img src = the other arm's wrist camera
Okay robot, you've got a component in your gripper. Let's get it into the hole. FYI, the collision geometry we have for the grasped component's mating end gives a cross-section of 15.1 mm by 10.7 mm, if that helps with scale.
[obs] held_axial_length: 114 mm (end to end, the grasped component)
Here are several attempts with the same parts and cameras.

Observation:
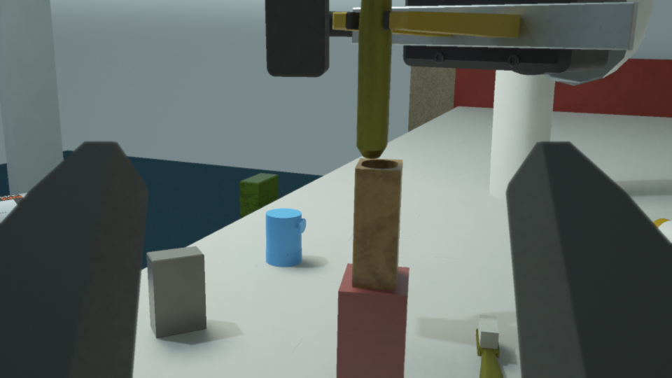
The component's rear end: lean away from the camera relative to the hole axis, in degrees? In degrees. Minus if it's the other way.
-9
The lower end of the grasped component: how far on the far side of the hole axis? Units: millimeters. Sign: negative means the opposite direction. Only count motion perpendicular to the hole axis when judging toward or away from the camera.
0.2
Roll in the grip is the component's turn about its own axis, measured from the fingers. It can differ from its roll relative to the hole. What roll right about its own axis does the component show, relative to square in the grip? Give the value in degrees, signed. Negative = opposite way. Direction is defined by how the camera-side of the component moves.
28
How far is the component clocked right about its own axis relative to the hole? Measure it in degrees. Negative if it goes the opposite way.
-2
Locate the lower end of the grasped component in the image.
x=371, y=154
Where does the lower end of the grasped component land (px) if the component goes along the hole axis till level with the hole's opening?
x=371, y=163
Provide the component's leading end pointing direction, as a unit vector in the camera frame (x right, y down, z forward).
[0.00, 0.92, 0.39]

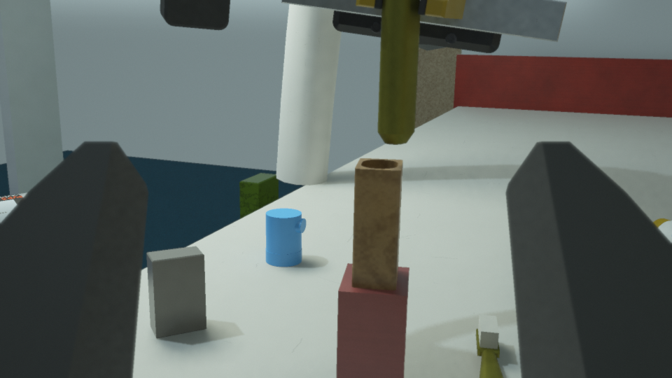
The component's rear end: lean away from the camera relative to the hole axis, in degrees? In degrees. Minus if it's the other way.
0
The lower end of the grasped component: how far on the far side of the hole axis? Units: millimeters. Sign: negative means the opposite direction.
-0.5
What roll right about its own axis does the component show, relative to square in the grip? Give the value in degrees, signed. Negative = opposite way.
-26
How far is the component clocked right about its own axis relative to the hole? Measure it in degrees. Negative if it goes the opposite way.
-29
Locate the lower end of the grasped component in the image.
x=395, y=142
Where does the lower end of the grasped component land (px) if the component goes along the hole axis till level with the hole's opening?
x=394, y=164
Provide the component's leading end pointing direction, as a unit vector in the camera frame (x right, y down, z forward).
[-0.02, 0.97, 0.23]

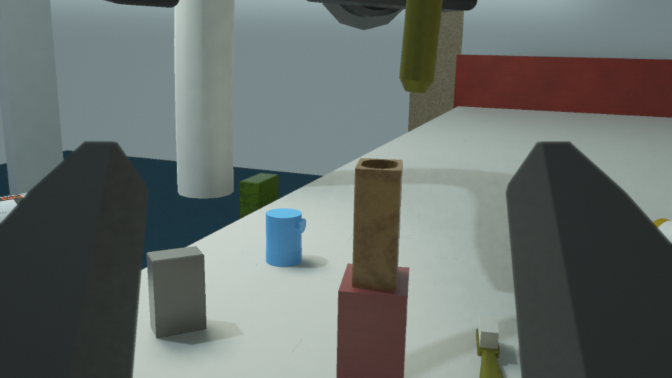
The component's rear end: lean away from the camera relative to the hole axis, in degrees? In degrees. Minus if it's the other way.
0
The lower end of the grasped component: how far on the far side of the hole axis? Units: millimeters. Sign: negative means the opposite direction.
-10.3
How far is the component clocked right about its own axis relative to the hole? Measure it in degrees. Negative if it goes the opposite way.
10
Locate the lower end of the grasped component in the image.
x=414, y=91
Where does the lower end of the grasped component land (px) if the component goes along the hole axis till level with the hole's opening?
x=411, y=171
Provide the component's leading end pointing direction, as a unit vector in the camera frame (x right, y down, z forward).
[-0.07, 0.97, 0.24]

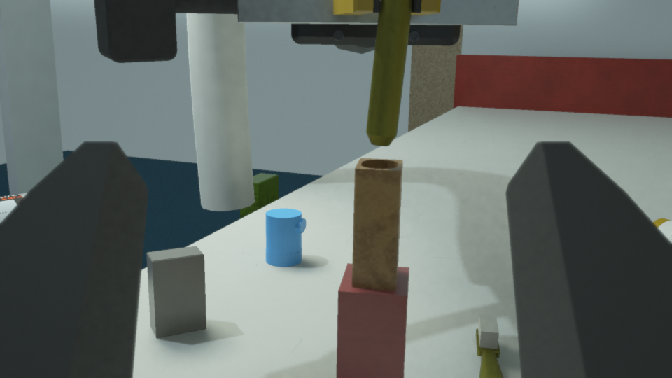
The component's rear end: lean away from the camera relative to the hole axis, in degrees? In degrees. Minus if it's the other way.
-1
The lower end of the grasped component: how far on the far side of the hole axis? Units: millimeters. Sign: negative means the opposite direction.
-2.8
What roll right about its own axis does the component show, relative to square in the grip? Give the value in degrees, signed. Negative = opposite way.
-8
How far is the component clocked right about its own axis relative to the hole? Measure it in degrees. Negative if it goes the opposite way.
1
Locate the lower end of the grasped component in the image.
x=380, y=143
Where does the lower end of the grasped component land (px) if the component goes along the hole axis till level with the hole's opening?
x=379, y=165
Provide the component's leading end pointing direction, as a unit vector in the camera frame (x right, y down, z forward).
[-0.09, 0.96, 0.25]

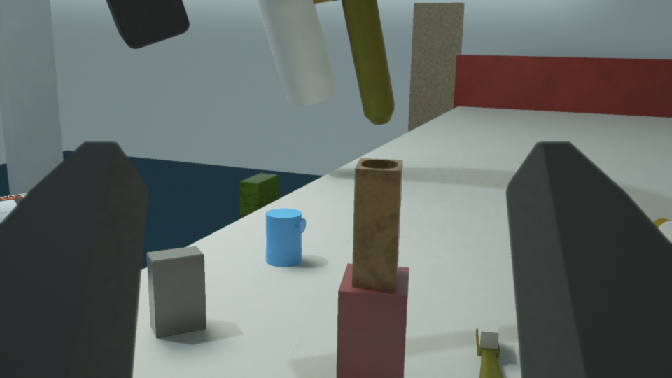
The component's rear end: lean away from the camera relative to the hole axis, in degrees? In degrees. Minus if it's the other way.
-18
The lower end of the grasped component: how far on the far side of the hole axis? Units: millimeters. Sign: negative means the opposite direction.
0.2
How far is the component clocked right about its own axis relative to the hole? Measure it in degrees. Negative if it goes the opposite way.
0
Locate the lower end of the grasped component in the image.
x=381, y=119
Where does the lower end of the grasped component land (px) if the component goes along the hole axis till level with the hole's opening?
x=379, y=163
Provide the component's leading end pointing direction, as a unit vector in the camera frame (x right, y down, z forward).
[0.21, 0.85, 0.49]

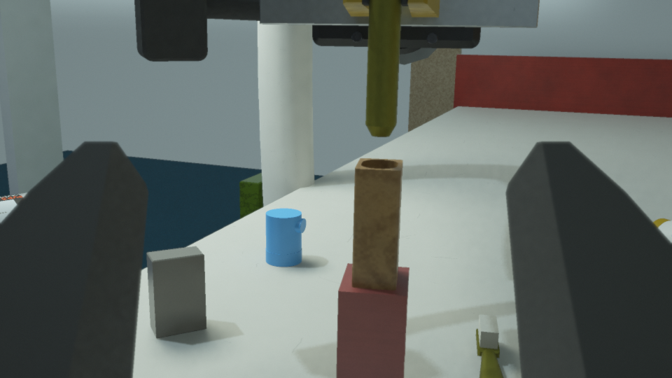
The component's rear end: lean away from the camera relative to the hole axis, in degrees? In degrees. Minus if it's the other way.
0
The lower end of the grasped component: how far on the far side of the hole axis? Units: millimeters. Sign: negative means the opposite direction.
0.0
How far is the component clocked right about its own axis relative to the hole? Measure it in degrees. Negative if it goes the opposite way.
0
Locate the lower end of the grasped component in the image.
x=380, y=135
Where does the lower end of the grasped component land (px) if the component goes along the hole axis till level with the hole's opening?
x=379, y=164
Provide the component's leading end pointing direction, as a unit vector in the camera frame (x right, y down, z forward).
[-0.02, 0.97, 0.23]

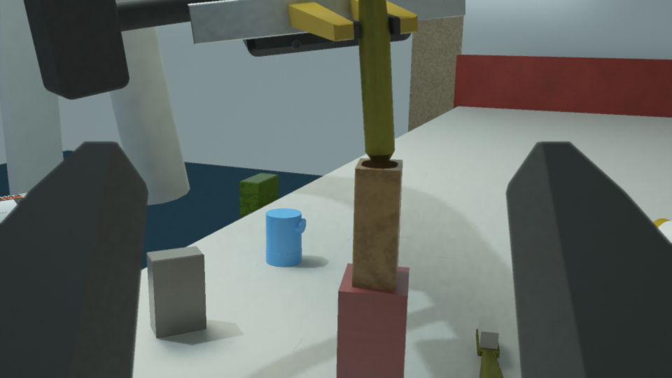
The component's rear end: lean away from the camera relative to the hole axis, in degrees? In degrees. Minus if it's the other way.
-8
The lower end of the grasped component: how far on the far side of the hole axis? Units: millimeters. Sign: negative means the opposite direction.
4.5
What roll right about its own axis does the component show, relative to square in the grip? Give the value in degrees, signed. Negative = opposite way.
-14
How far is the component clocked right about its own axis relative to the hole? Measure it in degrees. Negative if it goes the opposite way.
6
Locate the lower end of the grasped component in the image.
x=380, y=159
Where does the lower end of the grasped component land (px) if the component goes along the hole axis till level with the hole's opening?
x=380, y=161
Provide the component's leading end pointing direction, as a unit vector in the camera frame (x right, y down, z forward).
[0.08, 0.93, 0.36]

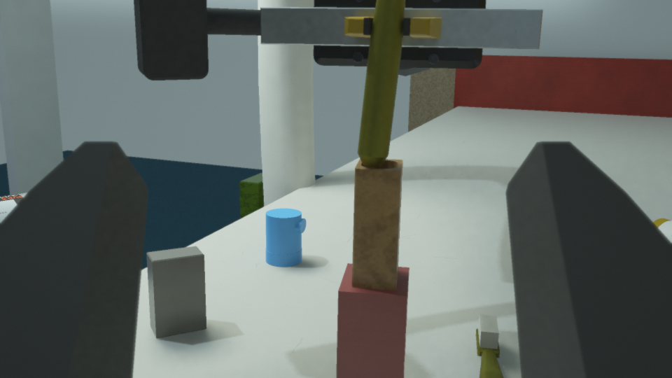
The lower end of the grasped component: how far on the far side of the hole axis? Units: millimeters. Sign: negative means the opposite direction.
-3.3
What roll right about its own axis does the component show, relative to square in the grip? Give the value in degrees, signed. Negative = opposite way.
0
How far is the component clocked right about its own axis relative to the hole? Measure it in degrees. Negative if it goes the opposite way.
0
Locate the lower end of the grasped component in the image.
x=371, y=164
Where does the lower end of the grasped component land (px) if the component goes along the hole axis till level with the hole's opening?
x=371, y=165
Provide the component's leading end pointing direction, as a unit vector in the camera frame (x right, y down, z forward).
[-0.10, 0.97, 0.23]
